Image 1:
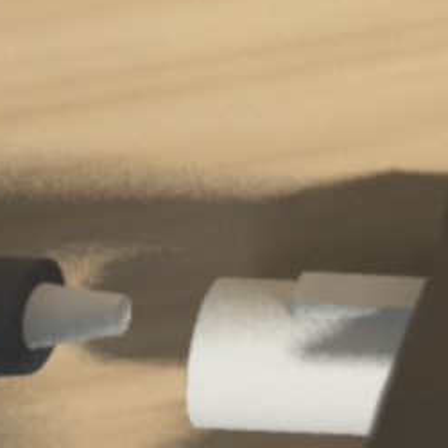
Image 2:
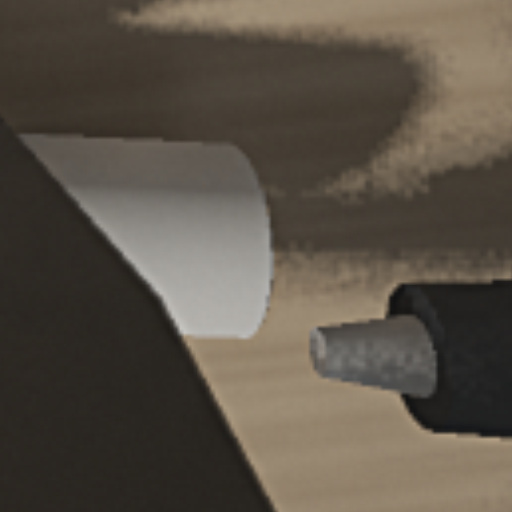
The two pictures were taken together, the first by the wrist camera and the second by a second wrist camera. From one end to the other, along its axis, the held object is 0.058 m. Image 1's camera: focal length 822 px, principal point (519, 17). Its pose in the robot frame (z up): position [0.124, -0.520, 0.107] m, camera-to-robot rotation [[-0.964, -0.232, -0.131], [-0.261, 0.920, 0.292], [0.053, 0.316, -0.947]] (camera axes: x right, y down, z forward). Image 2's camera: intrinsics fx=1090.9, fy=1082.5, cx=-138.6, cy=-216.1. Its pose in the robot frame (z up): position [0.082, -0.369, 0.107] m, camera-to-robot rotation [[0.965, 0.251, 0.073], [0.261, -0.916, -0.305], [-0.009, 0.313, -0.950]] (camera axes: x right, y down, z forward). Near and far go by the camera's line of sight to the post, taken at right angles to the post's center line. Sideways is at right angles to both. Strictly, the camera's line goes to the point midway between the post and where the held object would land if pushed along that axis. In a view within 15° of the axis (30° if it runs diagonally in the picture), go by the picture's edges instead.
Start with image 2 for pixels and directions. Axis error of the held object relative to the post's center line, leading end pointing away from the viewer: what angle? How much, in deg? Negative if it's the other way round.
+3.1
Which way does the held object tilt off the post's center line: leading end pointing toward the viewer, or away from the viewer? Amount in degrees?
Away, 3.1°
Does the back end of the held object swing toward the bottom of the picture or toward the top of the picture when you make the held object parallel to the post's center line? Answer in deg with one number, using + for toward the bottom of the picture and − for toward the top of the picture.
+0.7
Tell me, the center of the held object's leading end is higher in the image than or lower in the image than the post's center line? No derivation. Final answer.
Higher
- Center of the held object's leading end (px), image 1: (209, 350)
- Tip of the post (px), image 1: (123, 314)
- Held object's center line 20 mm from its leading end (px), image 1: (361, 357)
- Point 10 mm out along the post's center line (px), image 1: (206, 313)
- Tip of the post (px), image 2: (318, 352)
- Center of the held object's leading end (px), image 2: (236, 238)
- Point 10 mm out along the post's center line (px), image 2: (219, 349)
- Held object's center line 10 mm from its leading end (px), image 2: (140, 233)
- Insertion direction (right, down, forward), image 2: [1.00, 0.03, 0.00]
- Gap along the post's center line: 8.0 mm
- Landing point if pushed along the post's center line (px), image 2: (314, 240)
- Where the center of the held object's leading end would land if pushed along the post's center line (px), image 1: (147, 350)
